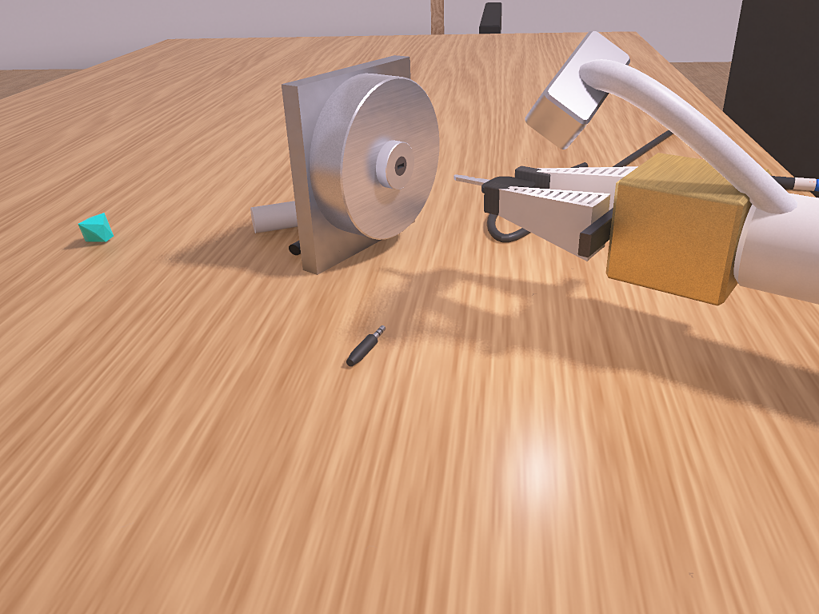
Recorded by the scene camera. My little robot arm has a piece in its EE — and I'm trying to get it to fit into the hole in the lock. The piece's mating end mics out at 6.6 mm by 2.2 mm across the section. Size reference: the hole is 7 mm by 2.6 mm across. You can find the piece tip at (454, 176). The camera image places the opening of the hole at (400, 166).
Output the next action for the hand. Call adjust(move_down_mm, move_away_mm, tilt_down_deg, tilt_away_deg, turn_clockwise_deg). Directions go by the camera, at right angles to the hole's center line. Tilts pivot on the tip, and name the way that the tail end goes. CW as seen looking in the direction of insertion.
adjust(0.1, 0.0, 0, 0, 0)

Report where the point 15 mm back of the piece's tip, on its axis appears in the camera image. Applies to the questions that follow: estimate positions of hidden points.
(475, 180)

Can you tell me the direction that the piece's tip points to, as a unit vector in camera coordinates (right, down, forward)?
[-0.80, -0.26, 0.54]

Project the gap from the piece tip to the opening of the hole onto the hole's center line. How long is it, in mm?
41.7 mm

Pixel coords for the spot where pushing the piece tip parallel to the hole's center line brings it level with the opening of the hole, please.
(400, 166)

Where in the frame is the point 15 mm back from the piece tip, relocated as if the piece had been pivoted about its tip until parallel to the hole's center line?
(475, 180)

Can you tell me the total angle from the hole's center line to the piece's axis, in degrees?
0 degrees
